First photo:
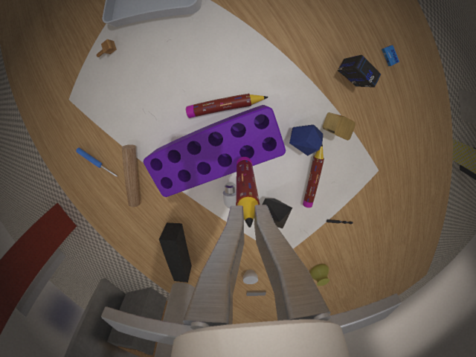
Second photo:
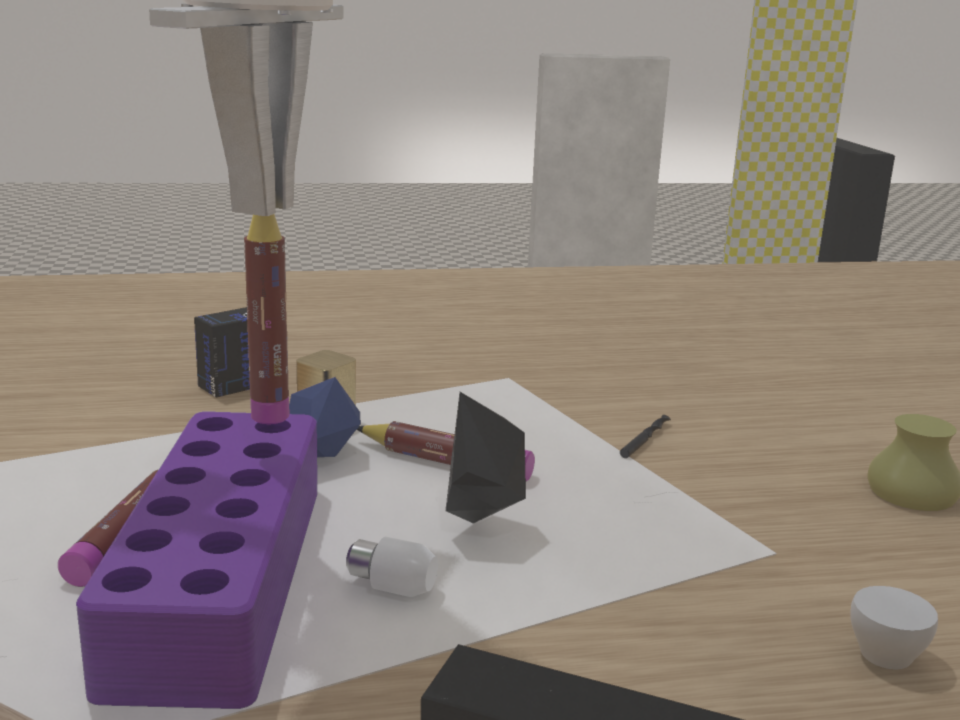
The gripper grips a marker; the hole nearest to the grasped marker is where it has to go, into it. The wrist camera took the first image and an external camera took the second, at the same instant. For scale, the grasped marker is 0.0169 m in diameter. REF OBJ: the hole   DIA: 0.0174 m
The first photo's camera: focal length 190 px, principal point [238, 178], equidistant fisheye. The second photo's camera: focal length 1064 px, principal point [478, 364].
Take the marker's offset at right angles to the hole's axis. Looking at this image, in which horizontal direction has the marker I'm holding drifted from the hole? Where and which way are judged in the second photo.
To the right.

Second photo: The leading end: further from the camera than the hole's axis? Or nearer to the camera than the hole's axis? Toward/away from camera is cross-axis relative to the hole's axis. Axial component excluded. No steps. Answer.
nearer

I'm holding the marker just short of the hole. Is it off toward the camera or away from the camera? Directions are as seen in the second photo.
It's off toward the camera.

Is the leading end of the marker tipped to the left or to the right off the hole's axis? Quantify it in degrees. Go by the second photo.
0°

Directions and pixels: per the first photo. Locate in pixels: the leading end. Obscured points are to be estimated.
[244, 163]

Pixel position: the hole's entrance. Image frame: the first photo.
[246, 152]

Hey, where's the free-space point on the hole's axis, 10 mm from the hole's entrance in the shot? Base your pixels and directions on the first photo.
[247, 154]

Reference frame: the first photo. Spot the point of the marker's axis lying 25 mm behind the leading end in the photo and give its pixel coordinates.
[245, 172]

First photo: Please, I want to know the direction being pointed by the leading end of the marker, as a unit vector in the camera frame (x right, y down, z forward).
[0.00, -0.43, 0.90]

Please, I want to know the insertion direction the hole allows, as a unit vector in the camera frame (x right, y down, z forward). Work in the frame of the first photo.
[0.00, -0.43, 0.90]

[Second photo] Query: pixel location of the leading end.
[270, 417]

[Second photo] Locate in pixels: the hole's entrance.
[262, 450]

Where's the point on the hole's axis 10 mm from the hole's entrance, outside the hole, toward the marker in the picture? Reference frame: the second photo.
[261, 430]

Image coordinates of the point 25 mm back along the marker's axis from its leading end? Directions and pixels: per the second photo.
[268, 365]

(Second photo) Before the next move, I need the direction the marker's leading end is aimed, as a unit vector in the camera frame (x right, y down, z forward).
[-0.04, 0.94, 0.35]

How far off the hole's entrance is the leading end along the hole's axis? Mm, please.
19.1 mm

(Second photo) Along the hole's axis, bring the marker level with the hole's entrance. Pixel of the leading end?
[271, 456]

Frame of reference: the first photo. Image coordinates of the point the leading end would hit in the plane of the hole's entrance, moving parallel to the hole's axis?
[243, 158]

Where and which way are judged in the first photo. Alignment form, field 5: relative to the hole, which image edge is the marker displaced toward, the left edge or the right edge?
Left edge

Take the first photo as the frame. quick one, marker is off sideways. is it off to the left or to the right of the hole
to the left

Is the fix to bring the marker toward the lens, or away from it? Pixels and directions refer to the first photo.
Toward the lens, 6.6 mm.
